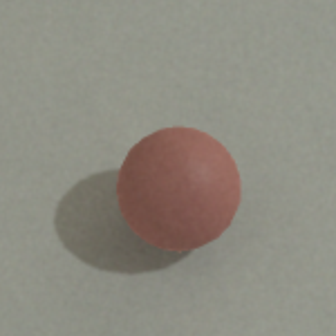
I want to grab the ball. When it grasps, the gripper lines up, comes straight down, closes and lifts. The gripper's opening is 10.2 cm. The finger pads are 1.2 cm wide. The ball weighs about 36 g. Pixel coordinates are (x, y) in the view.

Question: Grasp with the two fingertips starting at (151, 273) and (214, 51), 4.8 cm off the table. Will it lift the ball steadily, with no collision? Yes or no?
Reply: No
